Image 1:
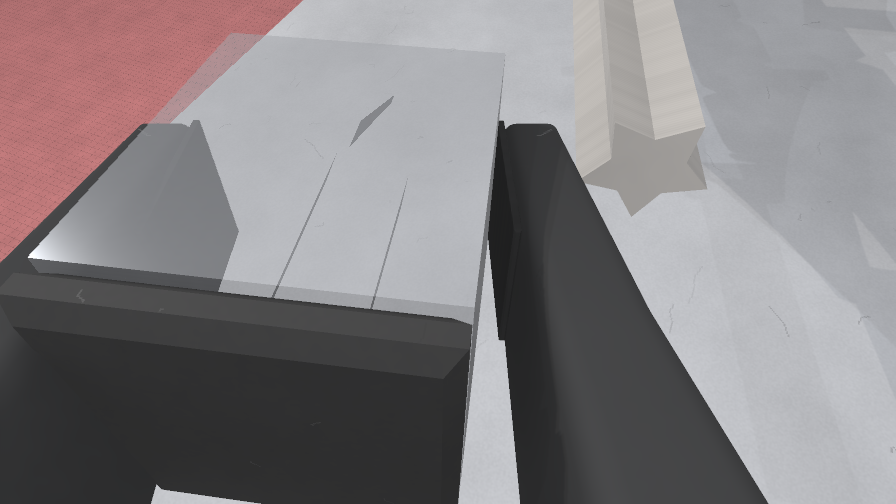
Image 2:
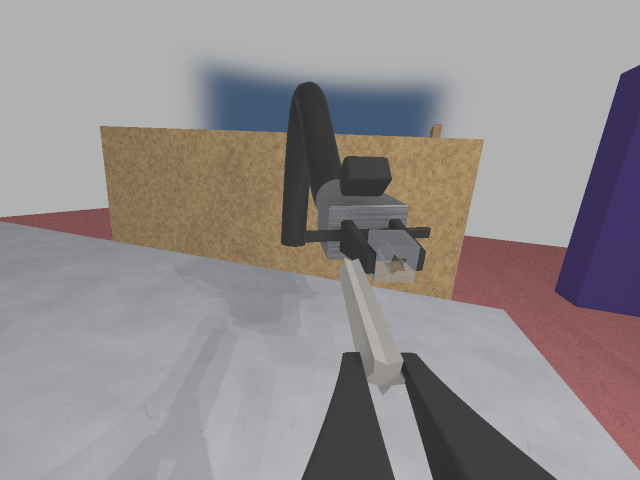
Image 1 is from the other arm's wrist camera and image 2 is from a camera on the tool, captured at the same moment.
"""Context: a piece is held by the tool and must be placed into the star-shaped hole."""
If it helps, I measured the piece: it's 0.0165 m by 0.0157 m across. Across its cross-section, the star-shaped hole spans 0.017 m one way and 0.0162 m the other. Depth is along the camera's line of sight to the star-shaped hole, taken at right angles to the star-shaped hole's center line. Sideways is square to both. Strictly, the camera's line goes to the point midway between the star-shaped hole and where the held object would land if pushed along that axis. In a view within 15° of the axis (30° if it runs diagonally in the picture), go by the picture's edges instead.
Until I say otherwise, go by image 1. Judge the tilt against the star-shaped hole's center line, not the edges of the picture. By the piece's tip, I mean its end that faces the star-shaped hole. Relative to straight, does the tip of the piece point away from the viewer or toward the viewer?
away
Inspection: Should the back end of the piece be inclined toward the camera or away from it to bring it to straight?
The back end should be inclined 5° away from the camera.
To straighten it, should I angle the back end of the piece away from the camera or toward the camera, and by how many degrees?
Away from the camera, 5 degrees
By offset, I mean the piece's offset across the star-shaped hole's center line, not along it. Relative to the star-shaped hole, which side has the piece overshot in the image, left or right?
Right
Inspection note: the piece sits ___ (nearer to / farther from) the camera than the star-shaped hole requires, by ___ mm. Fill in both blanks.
Farther from, 2 mm
